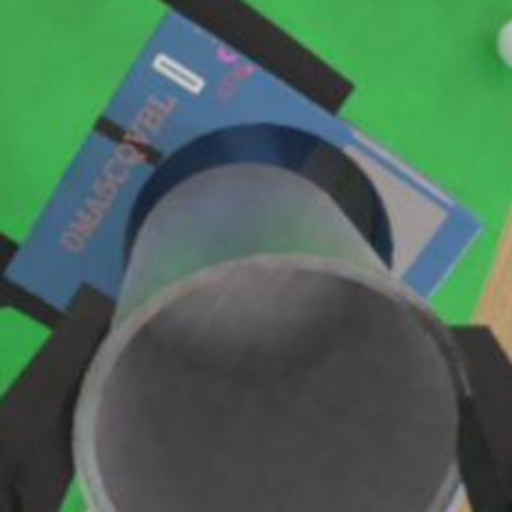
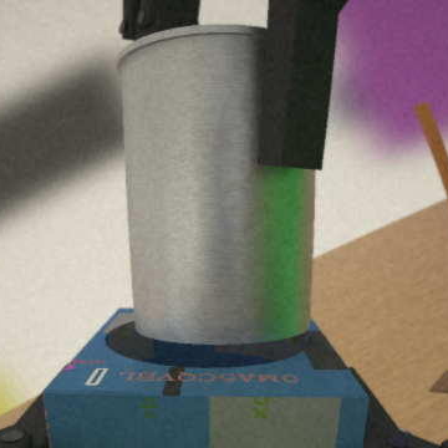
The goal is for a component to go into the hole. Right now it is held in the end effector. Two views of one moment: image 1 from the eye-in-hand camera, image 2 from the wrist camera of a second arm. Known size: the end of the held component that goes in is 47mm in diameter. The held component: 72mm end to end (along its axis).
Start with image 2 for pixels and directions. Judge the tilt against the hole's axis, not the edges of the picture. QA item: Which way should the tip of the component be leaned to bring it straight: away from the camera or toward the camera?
The tip should be leaned 2° away from the camera.

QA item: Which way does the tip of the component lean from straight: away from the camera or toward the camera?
The tip leans 2° toward the camera.

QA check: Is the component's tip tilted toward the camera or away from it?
The tip is tilted 2° toward the camera.

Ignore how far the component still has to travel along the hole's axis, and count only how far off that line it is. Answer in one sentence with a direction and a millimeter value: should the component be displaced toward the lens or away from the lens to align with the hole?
It should be displaced 1 mm away from the lens.

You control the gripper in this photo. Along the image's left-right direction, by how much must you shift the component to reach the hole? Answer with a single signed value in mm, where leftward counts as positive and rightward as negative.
+4 mm

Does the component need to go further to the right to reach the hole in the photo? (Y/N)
N
